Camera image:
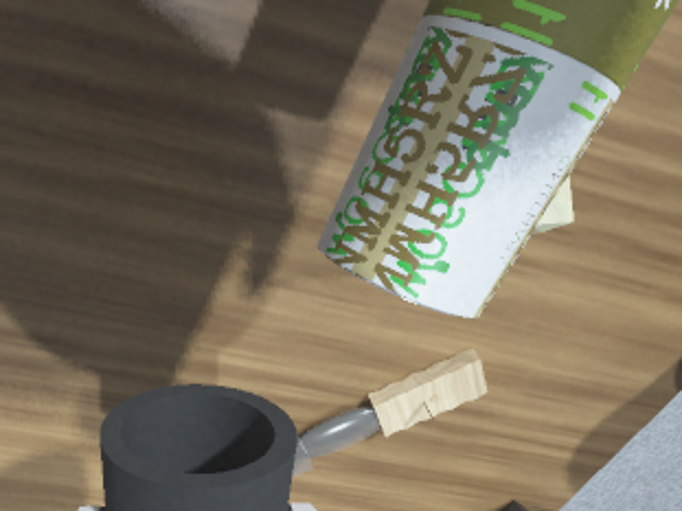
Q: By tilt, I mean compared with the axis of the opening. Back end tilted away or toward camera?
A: away
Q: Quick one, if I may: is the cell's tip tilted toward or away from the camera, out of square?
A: Toward
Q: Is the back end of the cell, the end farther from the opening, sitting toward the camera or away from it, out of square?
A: Away from it
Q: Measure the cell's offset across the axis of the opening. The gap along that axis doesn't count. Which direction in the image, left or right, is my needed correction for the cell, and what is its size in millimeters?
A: Left, 22.9 mm
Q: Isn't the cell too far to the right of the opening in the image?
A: Yes
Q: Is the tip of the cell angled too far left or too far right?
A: Too far left
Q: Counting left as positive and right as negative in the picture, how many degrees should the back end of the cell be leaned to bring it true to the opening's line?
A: 19°
